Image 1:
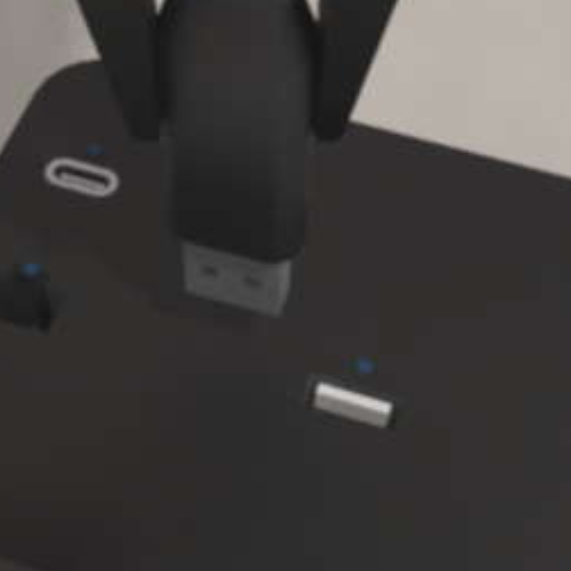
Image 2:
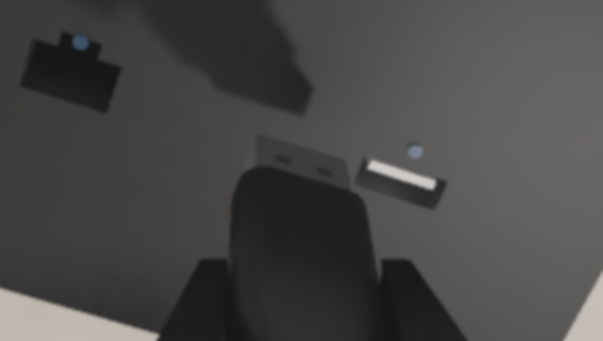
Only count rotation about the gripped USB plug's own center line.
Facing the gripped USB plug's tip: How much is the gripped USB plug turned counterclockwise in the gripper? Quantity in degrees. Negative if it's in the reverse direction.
+18
